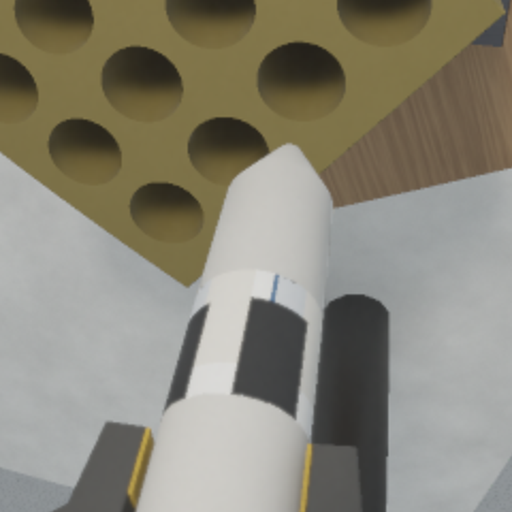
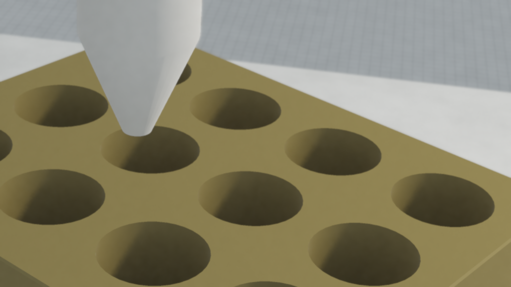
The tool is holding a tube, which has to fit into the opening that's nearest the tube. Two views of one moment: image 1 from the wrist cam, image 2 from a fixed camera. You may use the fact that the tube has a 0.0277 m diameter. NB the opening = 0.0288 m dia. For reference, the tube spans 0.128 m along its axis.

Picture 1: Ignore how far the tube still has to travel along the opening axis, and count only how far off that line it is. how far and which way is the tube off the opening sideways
1.0 mm right
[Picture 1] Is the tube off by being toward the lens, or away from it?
Away from the lens, 4.6 mm.
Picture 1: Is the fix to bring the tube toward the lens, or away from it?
Toward the lens, 4.6 mm.
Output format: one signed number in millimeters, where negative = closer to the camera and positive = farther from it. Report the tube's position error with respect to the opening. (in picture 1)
4.6
